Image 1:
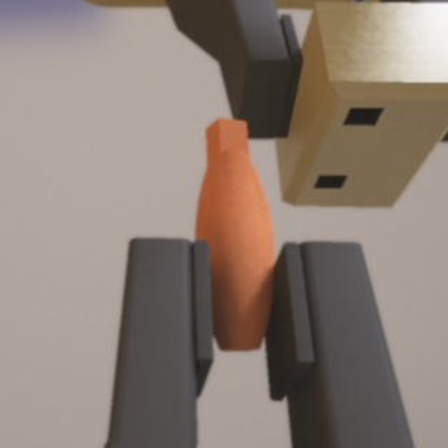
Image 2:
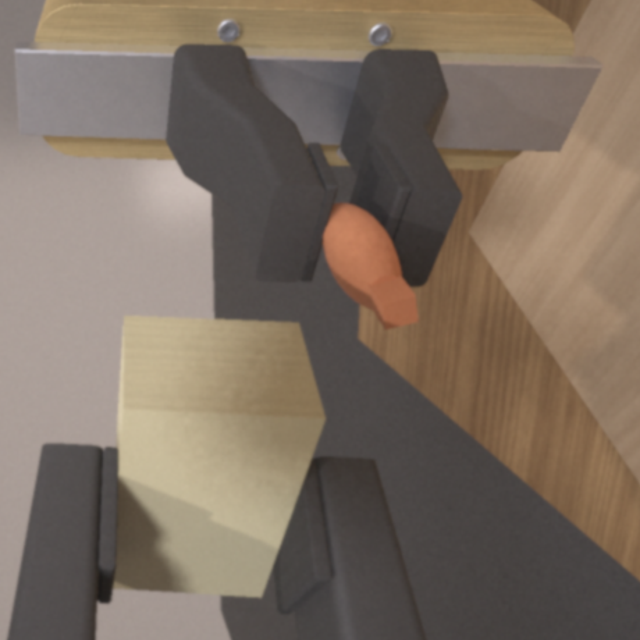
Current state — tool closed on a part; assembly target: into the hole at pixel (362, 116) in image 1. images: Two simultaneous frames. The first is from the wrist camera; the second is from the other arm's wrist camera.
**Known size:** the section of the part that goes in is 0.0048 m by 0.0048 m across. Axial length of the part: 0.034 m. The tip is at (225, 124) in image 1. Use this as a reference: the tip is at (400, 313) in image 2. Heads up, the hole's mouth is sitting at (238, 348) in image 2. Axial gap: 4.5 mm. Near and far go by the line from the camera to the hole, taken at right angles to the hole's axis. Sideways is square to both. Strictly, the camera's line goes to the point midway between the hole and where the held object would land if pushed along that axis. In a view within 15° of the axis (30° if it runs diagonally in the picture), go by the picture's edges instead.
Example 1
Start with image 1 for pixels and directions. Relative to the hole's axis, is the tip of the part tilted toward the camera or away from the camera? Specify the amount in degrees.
Toward, 9.8 degrees

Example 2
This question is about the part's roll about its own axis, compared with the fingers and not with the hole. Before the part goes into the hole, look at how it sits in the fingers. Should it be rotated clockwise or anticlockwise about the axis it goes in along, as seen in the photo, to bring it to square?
It should be rotated anticlockwise.

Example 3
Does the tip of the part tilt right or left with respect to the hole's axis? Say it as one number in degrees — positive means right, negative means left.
1.5

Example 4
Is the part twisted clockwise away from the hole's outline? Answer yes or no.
Yes

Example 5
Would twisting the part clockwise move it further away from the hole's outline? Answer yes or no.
Yes

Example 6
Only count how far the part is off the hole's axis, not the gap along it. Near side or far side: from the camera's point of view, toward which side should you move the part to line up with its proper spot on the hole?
Far side

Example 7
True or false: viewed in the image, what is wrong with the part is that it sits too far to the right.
False
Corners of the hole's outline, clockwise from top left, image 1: (350, 107), (384, 107), (374, 125), (342, 125)
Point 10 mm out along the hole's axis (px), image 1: (373, 170)
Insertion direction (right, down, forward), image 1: [0.03, -0.82, 0.57]
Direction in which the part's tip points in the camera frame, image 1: [0.01, -0.91, 0.42]
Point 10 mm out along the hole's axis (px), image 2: (230, 303)
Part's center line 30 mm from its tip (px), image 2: (340, 227)
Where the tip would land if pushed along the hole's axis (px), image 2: (410, 334)
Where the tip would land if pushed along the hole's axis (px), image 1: (223, 101)
